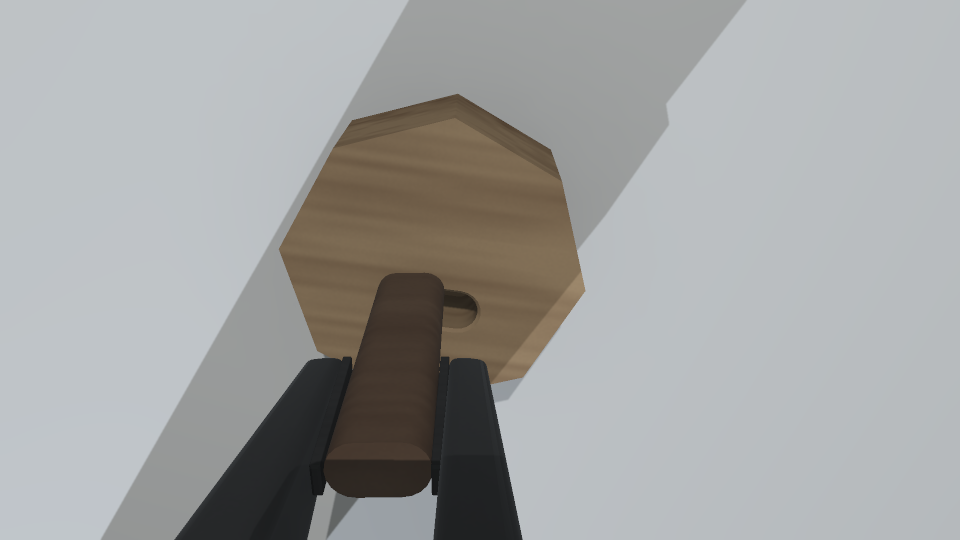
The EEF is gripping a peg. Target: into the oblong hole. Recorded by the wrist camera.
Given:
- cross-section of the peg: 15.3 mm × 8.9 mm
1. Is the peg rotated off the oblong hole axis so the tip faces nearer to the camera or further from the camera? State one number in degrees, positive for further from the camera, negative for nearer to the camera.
5
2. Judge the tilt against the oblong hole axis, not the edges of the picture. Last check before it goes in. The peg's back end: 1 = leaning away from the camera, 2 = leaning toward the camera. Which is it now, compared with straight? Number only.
2
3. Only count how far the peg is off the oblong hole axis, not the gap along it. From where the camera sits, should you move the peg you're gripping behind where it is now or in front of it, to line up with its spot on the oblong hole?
Behind
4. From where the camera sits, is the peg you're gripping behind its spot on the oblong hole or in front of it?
In front
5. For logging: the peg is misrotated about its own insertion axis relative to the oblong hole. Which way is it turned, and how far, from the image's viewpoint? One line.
counterclockwise 9 degrees
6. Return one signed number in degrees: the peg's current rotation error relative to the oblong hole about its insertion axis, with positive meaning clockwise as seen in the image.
-9
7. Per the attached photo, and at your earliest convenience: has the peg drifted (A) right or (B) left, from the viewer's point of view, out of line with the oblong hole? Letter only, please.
B
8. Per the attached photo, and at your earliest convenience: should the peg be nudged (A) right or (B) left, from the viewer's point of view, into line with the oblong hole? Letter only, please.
A
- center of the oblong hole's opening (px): (443, 310)
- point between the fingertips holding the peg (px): (396, 368)
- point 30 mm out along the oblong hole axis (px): (438, 376)
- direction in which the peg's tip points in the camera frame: [-0.02, -0.32, 0.95]
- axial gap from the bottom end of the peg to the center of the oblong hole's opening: 2 mm
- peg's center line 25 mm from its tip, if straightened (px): (401, 343)
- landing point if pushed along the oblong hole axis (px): (412, 287)
